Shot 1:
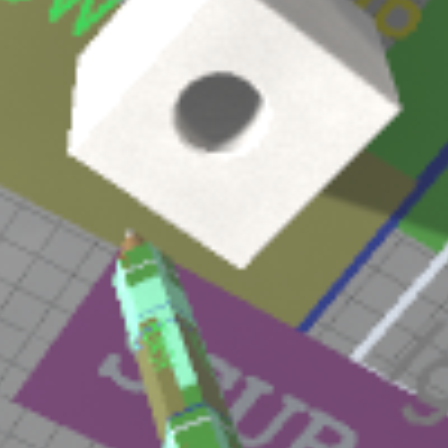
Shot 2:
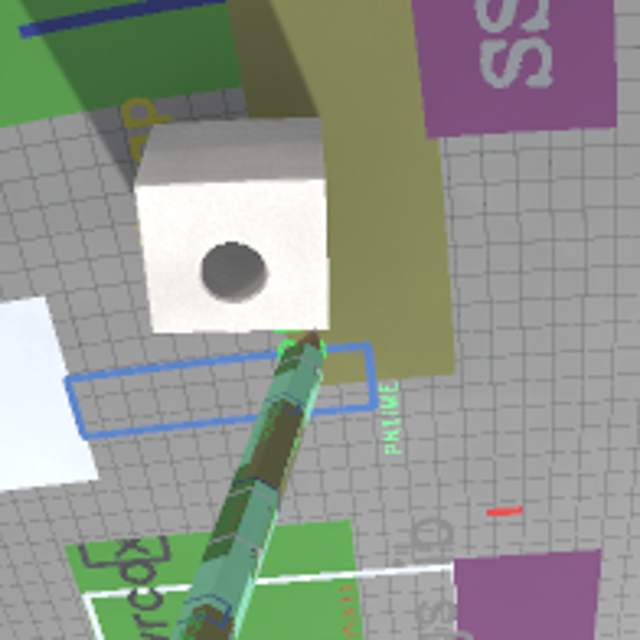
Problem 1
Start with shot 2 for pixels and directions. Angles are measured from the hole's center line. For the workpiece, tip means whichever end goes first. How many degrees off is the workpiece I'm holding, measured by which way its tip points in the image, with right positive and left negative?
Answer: 10°

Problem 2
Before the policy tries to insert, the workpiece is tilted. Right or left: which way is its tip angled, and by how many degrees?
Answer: Right, 10 degrees

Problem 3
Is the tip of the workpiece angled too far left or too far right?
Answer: Too far right

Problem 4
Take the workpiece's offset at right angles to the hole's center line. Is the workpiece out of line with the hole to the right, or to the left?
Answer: right

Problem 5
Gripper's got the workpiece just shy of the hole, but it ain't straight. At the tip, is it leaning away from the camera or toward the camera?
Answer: Away

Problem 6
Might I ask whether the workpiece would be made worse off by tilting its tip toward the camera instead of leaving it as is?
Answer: No

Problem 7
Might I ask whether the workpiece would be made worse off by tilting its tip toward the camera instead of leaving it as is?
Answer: No

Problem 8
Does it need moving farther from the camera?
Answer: No.

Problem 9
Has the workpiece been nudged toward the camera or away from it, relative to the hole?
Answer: Away from it

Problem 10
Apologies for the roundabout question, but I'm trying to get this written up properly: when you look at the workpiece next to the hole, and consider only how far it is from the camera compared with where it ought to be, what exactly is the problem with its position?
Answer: It's too far from the camera
